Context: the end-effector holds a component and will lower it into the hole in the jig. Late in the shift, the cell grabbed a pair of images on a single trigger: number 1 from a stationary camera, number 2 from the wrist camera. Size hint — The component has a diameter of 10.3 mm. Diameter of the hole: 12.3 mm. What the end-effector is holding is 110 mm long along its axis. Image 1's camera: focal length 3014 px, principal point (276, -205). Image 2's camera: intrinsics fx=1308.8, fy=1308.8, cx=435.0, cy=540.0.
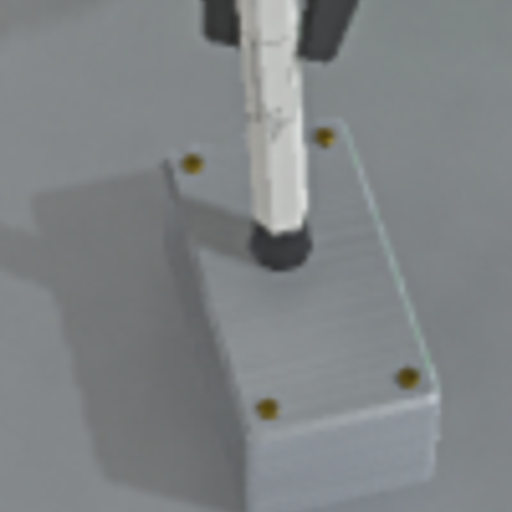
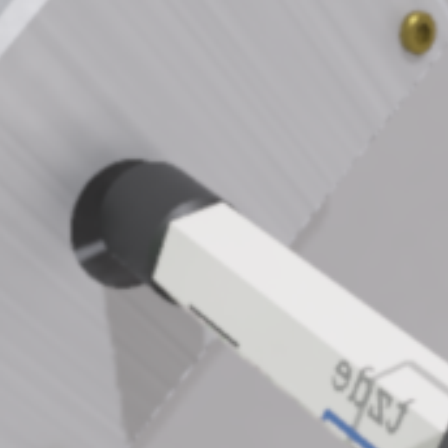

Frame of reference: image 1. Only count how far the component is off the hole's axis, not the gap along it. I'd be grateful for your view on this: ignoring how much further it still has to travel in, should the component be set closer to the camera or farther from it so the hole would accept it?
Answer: farther
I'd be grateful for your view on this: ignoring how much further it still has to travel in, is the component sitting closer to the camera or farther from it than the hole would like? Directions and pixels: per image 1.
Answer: closer
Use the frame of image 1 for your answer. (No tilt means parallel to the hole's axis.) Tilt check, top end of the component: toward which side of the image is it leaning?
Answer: Left
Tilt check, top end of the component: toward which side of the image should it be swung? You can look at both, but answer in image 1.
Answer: Right
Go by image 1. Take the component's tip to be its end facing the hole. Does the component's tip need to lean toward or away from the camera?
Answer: It needs to lean away from the camera.
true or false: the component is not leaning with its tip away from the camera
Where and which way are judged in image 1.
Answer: true
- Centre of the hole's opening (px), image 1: (280, 244)
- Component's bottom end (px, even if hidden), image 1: (283, 250)
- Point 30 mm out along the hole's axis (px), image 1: (283, 150)
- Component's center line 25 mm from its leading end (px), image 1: (277, 162)
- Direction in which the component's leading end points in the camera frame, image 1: [0.04, 0.75, 0.66]
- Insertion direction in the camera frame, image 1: [-0.02, 0.69, 0.72]
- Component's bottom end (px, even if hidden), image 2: (144, 211)
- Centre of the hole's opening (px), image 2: (130, 225)
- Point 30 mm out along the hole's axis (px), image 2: (326, 331)
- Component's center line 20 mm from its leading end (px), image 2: (259, 300)
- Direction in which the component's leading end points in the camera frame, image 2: [-0.61, -0.52, 0.59]
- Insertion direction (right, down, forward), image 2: [-0.66, -0.43, 0.61]
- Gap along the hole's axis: 0.6 mm
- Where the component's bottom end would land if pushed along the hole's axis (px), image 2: (141, 209)
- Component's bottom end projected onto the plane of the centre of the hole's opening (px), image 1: (283, 252)
